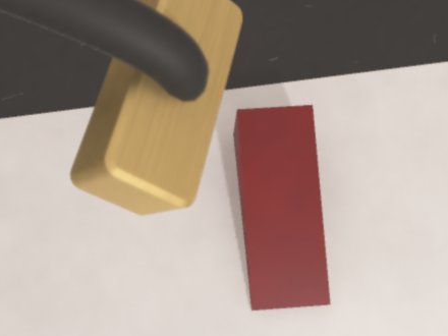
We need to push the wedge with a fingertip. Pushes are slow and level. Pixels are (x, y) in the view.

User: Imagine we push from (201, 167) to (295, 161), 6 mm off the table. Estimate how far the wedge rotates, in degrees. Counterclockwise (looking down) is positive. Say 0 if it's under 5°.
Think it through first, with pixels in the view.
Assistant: In the view, it goes mostly right.
The center of mass is at (277, 183). Projected to the push's height, it's at (276, 187).
The push's line passes above the center of mass.
Pushing right, above the center of mass, turns it clockwise.
Answer: -33
